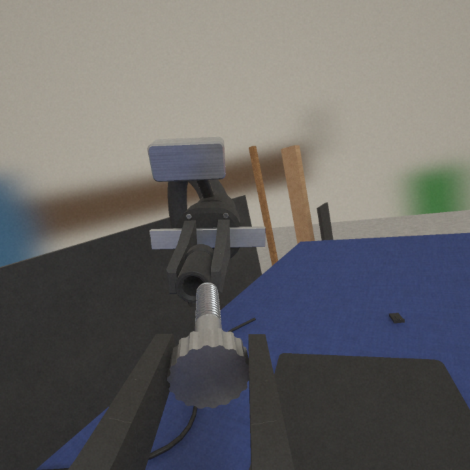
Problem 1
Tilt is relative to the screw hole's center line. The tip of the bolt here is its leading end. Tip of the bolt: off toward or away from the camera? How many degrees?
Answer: Toward, 2°

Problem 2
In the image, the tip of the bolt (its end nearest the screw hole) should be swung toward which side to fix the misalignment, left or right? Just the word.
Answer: right

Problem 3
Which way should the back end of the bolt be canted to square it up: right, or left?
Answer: It should be canted left.

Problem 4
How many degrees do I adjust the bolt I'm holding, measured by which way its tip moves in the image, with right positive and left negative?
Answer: 7°

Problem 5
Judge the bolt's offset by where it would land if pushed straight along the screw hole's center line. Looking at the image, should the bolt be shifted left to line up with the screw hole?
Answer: Yes

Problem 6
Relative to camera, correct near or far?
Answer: Far
